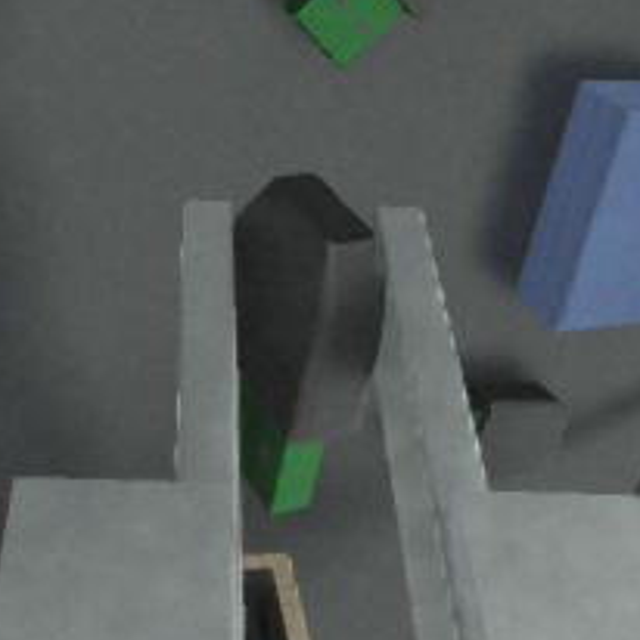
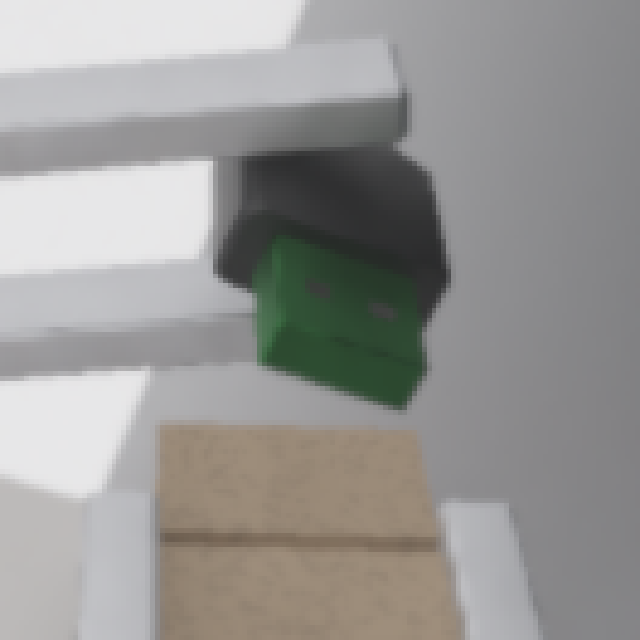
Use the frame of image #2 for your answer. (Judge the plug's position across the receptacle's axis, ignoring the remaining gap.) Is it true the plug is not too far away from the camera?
No
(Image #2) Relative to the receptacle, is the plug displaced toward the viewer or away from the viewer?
Away from the viewer
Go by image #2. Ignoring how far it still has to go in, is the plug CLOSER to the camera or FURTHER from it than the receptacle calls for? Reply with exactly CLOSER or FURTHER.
FURTHER
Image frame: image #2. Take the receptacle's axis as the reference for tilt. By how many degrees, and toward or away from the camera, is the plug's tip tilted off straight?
6 degrees, away from the camera.
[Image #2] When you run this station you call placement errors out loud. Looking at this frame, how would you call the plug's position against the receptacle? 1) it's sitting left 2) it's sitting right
2
